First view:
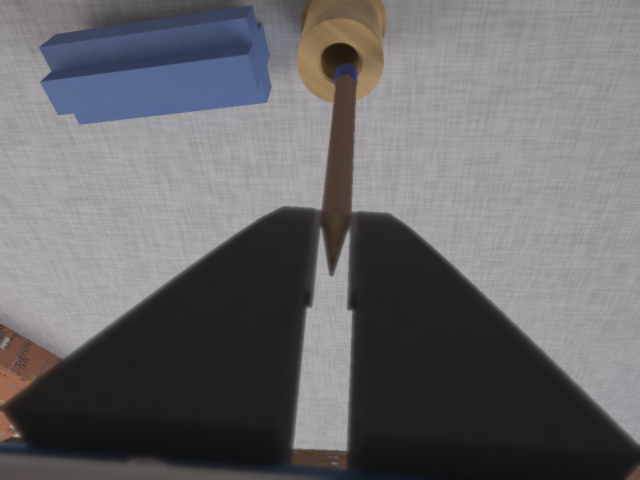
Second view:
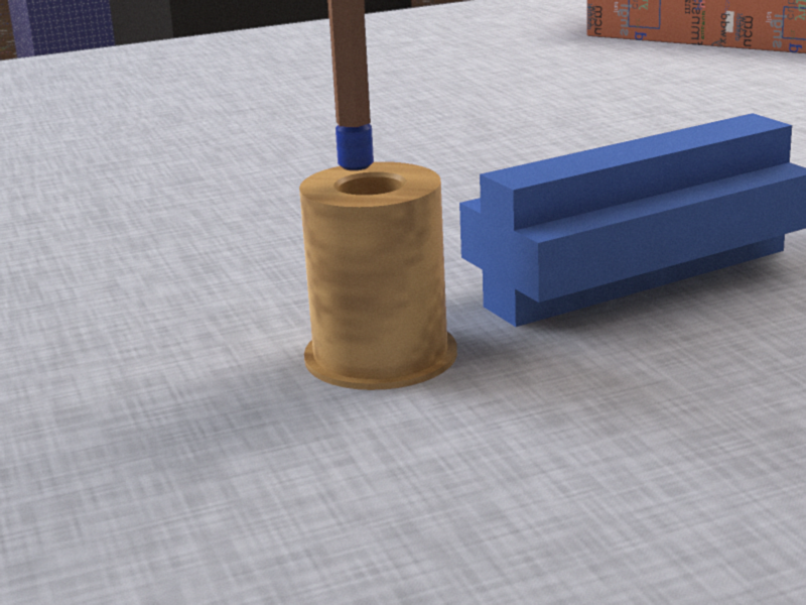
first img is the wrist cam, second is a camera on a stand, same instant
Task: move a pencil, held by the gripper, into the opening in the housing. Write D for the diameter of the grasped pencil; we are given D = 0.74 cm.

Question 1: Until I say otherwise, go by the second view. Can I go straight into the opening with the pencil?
No. Move the pencil 3 mm right. Then guide it straight in.
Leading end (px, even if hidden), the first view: (346,72)
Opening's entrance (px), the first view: (340,63)
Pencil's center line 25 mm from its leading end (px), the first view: (343,108)
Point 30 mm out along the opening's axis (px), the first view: (336,105)
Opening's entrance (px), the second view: (370,183)
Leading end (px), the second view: (356,166)
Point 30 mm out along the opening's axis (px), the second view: (361,36)
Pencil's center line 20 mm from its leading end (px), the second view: (350,70)
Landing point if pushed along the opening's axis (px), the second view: (357,182)
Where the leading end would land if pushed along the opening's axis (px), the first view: (346,68)
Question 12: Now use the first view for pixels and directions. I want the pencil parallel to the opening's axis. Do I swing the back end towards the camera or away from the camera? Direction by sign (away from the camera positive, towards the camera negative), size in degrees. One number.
0
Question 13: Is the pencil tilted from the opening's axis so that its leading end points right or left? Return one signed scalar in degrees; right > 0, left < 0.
0
